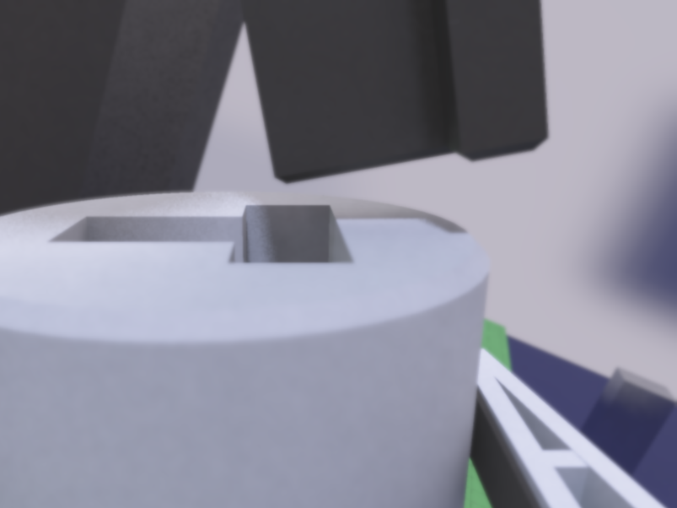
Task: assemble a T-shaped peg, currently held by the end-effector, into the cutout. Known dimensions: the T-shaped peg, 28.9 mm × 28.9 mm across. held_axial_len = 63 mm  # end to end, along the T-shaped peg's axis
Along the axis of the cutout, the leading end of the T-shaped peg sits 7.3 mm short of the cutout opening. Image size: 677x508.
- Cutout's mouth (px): [203, 228]
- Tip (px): [392, 159]
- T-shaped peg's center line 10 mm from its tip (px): [381, 76]
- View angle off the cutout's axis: 78°
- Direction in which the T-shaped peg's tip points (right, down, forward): [0.19, 0.93, 0.31]
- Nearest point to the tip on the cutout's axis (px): [201, 166]

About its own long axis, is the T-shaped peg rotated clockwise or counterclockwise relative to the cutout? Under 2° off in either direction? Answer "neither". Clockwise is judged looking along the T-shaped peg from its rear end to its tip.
Clockwise

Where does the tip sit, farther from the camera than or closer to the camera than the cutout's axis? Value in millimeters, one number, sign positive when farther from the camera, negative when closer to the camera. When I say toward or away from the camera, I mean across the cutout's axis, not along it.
7.7

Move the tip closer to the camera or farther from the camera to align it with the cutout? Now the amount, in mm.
7.7 mm closer

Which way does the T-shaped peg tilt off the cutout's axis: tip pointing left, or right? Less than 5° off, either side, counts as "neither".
Right

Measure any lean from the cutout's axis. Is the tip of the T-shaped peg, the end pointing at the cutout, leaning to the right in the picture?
Yes

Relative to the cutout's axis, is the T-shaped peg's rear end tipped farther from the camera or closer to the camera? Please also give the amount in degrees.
0°
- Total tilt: 11°
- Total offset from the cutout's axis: 24.1 mm
